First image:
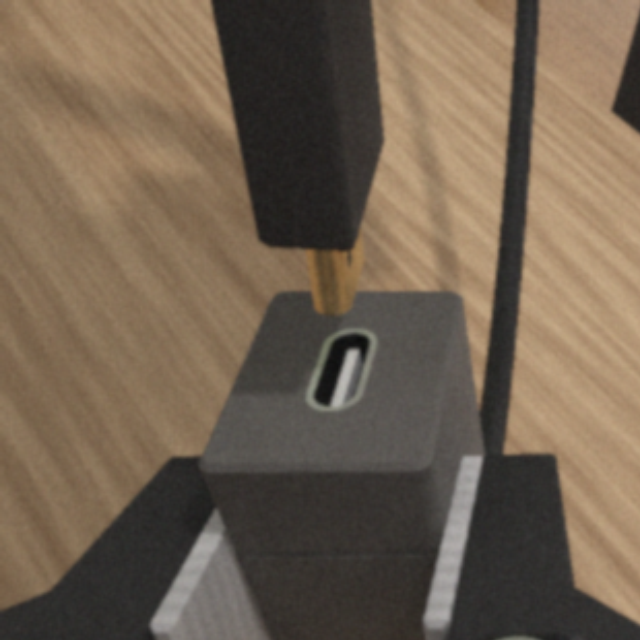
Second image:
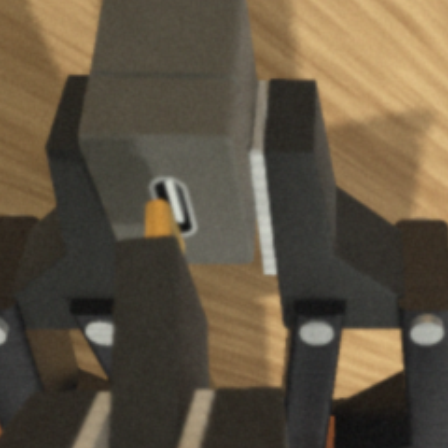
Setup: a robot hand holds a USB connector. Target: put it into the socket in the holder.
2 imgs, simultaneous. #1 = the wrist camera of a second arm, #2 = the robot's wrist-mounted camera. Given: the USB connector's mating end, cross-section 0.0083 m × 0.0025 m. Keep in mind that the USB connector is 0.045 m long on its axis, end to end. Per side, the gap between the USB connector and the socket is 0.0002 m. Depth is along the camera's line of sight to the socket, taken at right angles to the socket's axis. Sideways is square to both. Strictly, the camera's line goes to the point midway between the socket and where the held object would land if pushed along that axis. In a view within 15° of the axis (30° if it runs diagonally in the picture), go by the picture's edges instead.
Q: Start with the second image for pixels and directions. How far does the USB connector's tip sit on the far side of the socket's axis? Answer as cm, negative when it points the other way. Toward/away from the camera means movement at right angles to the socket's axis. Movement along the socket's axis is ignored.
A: -0.32
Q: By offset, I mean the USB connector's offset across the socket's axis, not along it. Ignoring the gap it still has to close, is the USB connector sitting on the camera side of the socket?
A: Yes
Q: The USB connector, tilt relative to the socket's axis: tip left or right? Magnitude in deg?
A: 5° left
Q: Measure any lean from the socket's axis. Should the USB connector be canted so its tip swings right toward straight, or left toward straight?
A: Right
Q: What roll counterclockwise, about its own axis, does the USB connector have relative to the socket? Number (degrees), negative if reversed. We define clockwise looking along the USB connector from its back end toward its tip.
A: 2
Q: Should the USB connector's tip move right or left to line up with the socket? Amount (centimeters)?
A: 0.06 cm right
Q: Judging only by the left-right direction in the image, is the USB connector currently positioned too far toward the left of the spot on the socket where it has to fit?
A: Yes
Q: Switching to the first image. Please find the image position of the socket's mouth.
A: [342, 368]
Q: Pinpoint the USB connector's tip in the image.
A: [340, 284]
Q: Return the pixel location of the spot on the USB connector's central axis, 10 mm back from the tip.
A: [321, 150]
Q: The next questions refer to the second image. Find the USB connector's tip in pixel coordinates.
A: [165, 224]
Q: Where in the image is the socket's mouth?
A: [173, 207]
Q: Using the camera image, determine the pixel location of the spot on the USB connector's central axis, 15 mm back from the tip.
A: [164, 350]
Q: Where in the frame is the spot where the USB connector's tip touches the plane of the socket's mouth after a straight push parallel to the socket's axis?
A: [169, 187]
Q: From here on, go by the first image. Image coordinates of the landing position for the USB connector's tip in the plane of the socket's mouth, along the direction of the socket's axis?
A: [354, 341]
